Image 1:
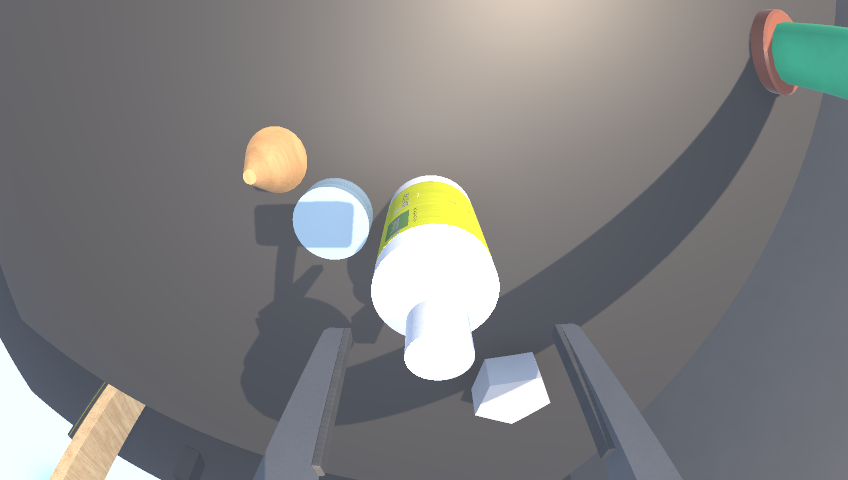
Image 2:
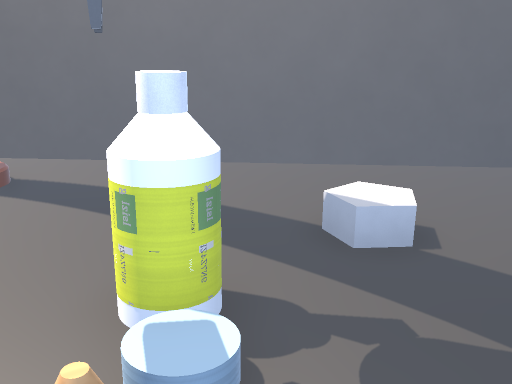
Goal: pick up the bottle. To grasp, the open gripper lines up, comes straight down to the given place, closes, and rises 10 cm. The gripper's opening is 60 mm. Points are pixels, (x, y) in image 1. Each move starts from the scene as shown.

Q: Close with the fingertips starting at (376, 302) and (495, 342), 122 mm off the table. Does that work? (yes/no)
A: yes

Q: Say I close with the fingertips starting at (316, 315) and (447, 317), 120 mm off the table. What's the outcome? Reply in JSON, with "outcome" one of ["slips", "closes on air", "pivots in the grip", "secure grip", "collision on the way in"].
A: {"outcome": "collision on the way in"}

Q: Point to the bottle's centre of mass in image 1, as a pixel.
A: (433, 253)

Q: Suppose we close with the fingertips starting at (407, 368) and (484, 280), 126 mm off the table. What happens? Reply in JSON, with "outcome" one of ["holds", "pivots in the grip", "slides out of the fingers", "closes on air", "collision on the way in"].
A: {"outcome": "holds"}

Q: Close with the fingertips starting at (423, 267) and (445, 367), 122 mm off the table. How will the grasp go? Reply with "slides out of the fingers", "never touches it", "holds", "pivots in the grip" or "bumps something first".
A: holds

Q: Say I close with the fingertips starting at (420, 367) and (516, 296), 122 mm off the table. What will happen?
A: A finger catches its edge, and pushes it aside.

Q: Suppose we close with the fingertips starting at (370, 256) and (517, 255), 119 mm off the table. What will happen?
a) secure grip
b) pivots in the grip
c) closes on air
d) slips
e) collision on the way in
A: c

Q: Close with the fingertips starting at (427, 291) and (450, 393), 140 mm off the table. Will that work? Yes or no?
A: Yes

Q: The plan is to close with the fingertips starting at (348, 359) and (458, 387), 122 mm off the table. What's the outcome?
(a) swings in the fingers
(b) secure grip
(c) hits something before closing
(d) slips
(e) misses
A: e

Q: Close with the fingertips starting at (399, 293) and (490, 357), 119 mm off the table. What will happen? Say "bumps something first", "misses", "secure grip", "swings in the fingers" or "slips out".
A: secure grip

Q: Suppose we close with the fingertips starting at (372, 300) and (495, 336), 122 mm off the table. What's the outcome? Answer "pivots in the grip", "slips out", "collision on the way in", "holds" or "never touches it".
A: holds
